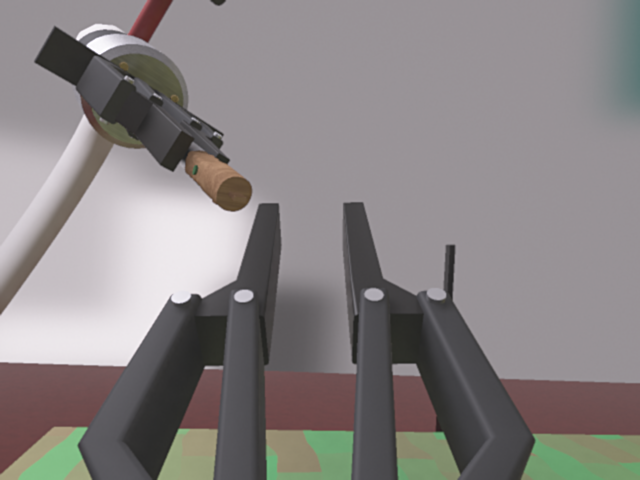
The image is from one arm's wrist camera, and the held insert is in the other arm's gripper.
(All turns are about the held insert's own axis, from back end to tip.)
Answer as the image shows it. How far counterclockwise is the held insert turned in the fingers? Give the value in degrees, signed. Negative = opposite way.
17

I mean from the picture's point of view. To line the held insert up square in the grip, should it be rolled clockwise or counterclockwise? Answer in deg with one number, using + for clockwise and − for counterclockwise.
17
